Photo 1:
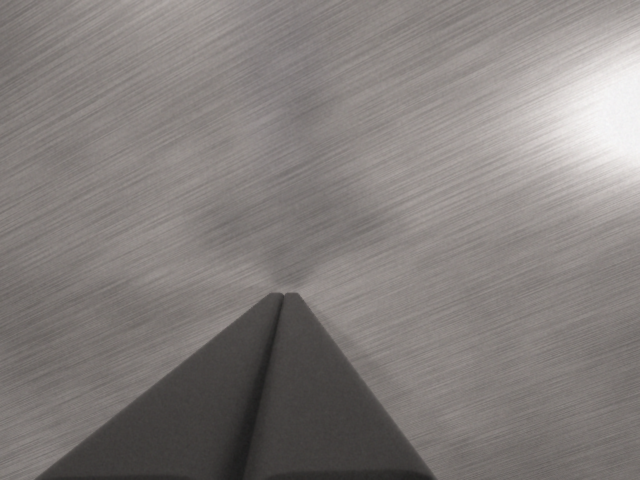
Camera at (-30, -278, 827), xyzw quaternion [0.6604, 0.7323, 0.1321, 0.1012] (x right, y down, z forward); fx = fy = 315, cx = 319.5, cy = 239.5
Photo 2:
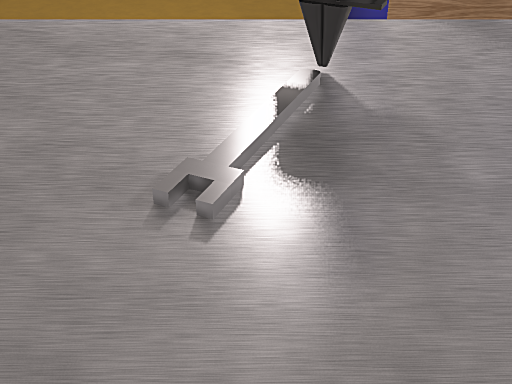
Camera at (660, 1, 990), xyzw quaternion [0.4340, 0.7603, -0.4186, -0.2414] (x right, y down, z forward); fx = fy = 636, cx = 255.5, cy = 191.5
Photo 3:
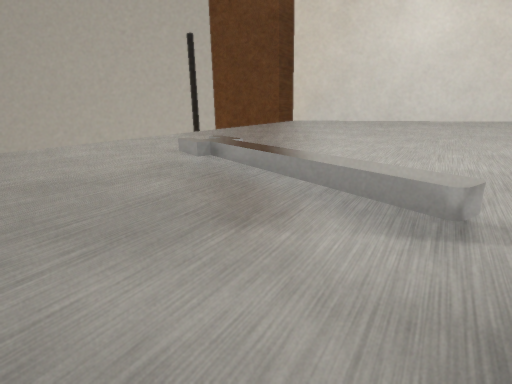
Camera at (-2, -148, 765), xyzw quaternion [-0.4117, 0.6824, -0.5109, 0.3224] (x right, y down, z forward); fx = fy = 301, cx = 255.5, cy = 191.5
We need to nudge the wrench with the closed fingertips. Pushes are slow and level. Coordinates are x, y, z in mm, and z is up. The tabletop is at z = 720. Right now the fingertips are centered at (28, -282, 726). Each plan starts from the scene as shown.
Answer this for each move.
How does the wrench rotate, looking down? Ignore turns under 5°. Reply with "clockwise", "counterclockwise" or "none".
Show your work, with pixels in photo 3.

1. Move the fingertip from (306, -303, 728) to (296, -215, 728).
Center of mass: (261, 155)
Path: (255, 141) to (179, 148)
Looking along the push, its line passes 86 mm right of the center of mass.
Pushing on the right turns it counterclockwise.
Answer: counterclockwise

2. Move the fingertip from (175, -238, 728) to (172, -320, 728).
Center of mass: (261, 155)
Path: (256, 165) to (352, 155)
Looking along the push, its line passes 41 mm right of the center of mass.
Pushing on the right turns it counterclockwise.
Answer: counterclockwise

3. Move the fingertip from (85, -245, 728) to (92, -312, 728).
Center of mass: (261, 155)
Path: (369, 197) to (450, 175)
Looking along the push, its line passes 128 mm right of the center of mass.
Pushing on the right turns it counterclockwise.
Answer: counterclockwise

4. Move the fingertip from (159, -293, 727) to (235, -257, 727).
Center of mass: (261, 155)
Path: (336, 162) to (245, 153)
Looking along the push, its line passes 3 mm right of the center of mass.
That leaves almost no lever to turn it.
Answer: none

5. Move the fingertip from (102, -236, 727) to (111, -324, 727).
Center of mass: (261, 155)
Path: (326, 193) to (429, 169)
Looking along the push, its line passes 110 mm right of the center of mass.
Pushing on the right turns it counterclockwise.
Answer: counterclockwise

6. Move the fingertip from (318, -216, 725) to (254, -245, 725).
Center of mass: (261, 155)
Path: (176, 149) to (224, 154)
The line of the push goes through the center of mass.
That leaves almost no lever to turn it.
Answer: none

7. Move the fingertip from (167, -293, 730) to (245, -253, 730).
Center of mass: (261, 155)
Path: (328, 156) to (235, 149)
Looking along the push, its line passes 5 mm right of the center of mass.
The fingertip meets that side 69° from head-on, so it slides along it, and the force ends up near the center of mass.
Answer: none
